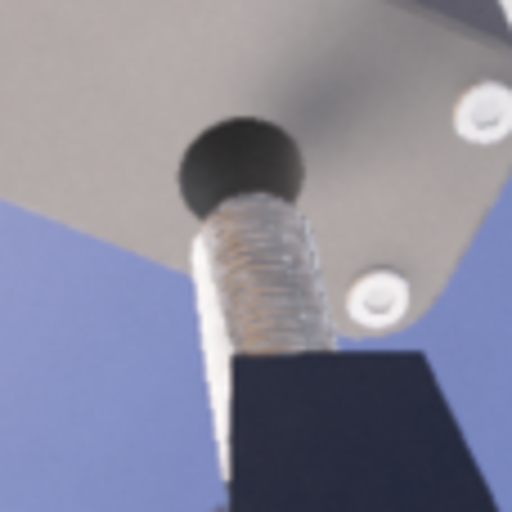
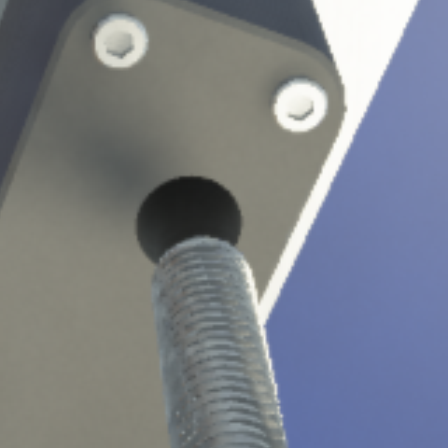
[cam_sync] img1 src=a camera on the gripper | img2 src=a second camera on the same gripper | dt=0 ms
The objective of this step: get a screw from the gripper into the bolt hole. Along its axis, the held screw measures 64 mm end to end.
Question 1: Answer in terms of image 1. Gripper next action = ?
It's lined up and straight, so slide it straight in.
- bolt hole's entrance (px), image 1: (241, 176)
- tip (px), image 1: (253, 246)
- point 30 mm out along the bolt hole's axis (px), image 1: (269, 336)
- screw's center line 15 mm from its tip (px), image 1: (268, 330)
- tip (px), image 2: (201, 281)
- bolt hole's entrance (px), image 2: (188, 225)
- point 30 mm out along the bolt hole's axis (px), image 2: (210, 359)
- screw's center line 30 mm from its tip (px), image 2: (225, 430)
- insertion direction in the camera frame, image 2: [0.01, -0.54, 0.84]
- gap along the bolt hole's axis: 13.4 mm
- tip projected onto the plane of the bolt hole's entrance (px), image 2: (191, 225)
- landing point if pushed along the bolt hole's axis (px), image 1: (241, 179)
